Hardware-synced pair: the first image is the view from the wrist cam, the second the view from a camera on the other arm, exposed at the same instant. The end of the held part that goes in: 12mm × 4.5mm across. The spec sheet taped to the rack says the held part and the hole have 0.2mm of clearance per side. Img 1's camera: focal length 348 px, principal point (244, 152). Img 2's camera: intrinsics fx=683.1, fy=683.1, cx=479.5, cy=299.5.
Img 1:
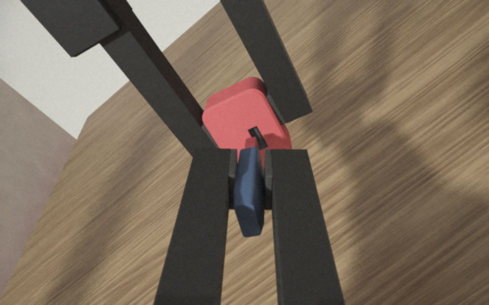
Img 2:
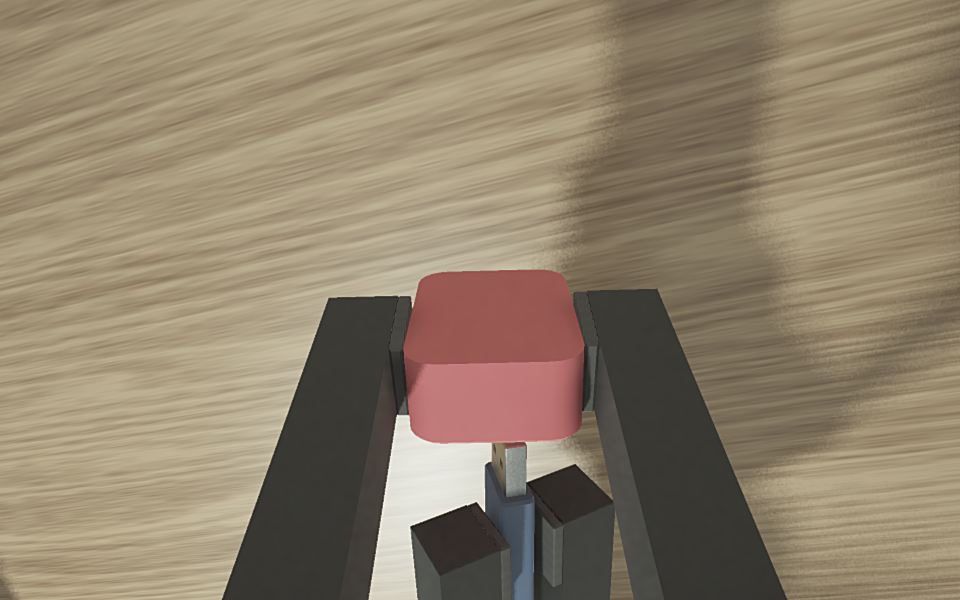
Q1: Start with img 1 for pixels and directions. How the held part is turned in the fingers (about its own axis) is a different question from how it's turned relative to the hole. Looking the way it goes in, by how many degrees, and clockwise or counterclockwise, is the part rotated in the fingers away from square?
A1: It's rotated 14° counterclockwise away from square.
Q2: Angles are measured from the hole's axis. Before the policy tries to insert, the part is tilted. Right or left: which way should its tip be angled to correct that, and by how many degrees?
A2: Left, 2 degrees
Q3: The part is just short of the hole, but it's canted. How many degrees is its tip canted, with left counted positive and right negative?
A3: -2°
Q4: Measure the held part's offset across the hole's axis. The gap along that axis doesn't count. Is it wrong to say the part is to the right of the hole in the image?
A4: Yes
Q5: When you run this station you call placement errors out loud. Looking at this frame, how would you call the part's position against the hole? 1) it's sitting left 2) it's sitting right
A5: 1
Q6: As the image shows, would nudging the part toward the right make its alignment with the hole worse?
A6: No
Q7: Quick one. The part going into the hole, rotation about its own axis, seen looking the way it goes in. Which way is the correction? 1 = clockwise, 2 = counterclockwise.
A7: 2
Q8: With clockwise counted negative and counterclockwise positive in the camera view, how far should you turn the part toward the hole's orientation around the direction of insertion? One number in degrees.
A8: +13°
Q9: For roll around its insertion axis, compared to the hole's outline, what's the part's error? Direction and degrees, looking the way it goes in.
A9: Clockwise 13°
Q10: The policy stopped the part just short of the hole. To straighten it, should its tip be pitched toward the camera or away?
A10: Its tip should be pitched toward the camera.
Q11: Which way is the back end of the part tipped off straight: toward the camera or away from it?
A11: The back end is tipped toward the camera.
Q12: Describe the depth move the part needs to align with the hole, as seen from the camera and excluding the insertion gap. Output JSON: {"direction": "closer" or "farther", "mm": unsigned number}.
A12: {"direction": "farther", "mm": 1.1}
